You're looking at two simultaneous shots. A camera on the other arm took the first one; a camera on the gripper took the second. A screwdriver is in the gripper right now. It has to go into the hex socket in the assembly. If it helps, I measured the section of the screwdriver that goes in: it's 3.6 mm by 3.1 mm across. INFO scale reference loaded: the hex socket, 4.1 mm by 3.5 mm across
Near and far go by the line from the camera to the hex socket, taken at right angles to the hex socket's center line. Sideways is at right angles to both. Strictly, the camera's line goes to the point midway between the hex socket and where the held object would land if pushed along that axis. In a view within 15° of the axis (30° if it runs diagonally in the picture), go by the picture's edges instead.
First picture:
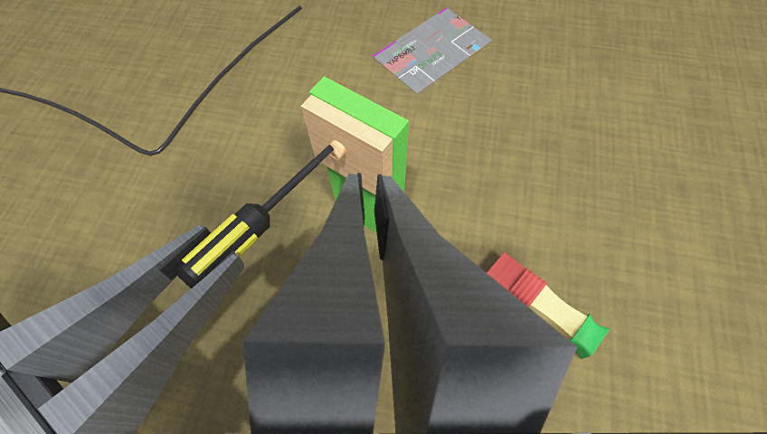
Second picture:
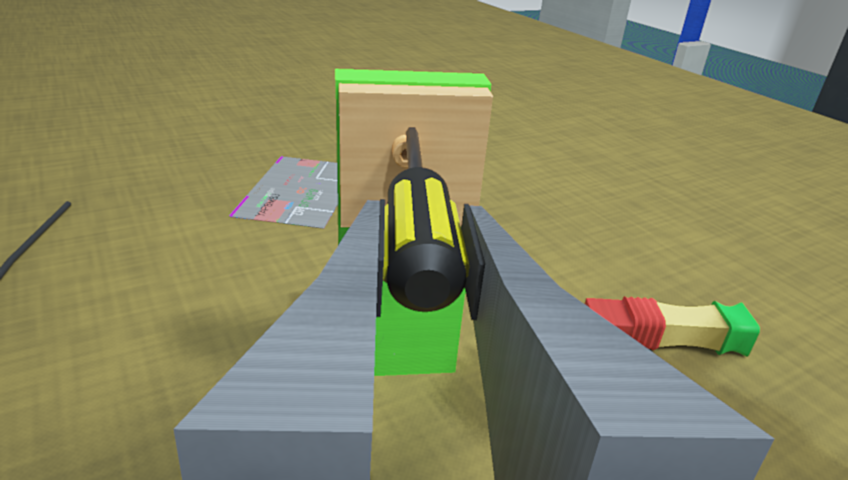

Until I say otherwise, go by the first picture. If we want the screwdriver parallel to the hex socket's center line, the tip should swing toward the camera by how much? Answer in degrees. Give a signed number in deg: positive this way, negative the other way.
1
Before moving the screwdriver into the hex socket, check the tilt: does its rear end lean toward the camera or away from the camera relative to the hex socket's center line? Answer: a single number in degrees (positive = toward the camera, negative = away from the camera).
1
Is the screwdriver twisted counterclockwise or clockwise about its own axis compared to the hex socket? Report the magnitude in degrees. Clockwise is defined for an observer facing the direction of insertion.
1 degree clockwise
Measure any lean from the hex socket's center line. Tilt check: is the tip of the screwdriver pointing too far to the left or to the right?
right
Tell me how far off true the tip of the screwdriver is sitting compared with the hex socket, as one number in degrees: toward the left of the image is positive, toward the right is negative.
-5°
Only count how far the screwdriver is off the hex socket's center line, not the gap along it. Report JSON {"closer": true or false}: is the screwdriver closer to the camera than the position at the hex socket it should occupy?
{"closer": true}
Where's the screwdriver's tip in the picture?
(331, 147)
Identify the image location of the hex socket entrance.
(332, 154)
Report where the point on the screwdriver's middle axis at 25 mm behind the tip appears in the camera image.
(291, 184)
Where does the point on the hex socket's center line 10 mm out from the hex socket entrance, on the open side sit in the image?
(318, 170)
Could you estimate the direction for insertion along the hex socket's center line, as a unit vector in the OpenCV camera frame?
[0.57, -0.74, 0.35]
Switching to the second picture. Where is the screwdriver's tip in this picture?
(411, 132)
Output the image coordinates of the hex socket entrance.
(407, 155)
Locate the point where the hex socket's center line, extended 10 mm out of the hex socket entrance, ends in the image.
(411, 169)
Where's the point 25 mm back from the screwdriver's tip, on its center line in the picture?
(415, 163)
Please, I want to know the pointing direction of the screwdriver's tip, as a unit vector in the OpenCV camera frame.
[-0.06, -0.49, 0.87]
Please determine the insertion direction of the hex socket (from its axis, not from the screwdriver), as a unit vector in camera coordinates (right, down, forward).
[-0.14, -0.54, 0.83]
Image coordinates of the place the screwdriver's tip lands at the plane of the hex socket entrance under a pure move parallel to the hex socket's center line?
(411, 131)
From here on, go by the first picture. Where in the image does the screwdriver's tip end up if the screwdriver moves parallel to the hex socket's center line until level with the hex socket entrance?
(331, 146)
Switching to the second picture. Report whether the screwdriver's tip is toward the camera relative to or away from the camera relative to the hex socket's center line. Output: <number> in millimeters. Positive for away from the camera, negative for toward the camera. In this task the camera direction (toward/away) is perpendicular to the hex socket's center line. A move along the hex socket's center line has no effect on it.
-6.5
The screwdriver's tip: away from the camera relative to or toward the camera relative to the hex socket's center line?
toward
